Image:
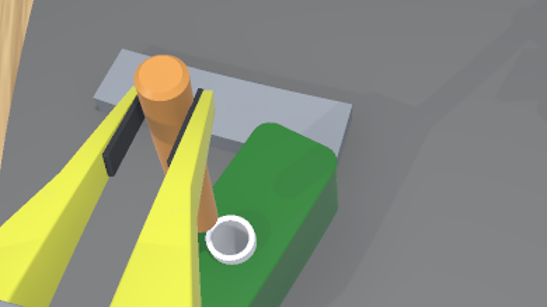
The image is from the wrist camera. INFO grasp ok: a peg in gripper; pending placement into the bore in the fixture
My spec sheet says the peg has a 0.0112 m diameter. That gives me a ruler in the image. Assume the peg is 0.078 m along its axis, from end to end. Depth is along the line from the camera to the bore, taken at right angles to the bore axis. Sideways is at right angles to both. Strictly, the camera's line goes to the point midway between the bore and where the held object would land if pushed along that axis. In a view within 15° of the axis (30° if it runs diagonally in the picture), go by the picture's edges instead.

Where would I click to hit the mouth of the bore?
(229, 237)

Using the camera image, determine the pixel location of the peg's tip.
(200, 217)

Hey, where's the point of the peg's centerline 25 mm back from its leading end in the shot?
(190, 184)

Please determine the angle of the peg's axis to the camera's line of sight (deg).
21.6

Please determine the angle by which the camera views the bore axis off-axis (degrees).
21.6

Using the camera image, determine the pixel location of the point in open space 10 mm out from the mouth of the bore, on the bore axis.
(224, 226)

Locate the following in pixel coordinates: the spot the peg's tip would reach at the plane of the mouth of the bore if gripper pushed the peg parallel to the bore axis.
(211, 236)

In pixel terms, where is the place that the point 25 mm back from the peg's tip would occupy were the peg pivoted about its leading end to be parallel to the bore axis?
(180, 183)

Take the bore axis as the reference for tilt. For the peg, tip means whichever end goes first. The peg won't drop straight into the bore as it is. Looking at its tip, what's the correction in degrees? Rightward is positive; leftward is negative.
+5.2°

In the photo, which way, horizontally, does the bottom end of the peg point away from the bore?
Left

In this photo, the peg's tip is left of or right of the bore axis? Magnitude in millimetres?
5.1 mm left

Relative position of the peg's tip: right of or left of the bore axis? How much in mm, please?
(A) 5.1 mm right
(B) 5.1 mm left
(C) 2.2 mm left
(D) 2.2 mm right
B
